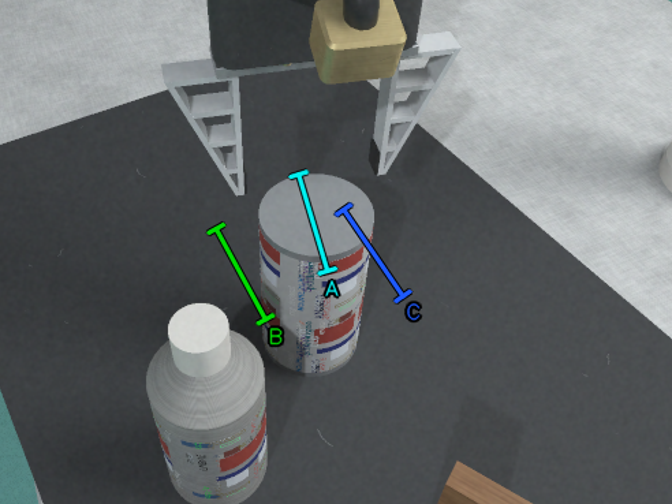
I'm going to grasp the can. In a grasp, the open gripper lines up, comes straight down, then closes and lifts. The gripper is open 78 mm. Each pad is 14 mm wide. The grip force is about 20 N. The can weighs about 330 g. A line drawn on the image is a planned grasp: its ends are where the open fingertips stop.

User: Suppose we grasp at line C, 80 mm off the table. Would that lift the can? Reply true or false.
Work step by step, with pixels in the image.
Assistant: Open fingertips: (343, 209) and (402, 296)
Way in: clear.
The fingers overlap it by 42 mm from their tips.
They meet a corner or a slope.
That's too steep for friction to hold.
Answer: false
